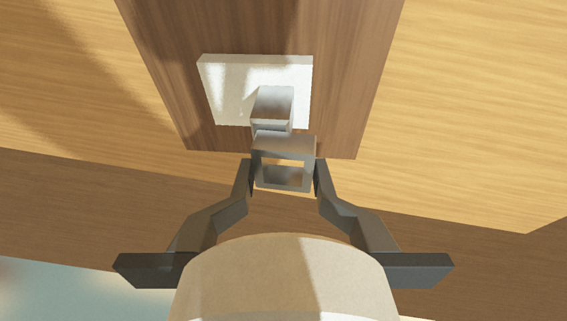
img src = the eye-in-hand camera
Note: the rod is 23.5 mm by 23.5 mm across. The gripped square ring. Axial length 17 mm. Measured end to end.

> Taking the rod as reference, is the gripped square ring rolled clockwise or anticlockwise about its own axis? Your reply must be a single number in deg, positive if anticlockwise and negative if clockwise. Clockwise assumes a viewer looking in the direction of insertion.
-1
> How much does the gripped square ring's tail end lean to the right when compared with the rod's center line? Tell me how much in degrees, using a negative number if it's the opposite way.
-2
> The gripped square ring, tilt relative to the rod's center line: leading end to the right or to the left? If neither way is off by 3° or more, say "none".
none
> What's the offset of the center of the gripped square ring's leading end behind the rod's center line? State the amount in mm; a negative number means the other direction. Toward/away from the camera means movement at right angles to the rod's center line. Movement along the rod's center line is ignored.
10.0
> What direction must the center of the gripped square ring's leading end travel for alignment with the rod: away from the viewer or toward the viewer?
Toward
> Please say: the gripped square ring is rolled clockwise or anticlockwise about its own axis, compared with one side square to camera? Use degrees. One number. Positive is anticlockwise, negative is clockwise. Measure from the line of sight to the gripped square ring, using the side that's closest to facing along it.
7
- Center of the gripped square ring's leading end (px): (286, 153)
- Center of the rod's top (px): (270, 136)
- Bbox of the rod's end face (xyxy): [252, 123, 286, 148]
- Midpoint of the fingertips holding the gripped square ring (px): (283, 167)
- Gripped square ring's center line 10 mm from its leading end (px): (284, 164)
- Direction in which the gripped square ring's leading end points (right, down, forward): [0.13, -0.73, 0.67]
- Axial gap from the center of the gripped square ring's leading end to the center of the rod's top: 1.9 mm
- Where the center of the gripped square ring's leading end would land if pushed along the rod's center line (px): (286, 151)
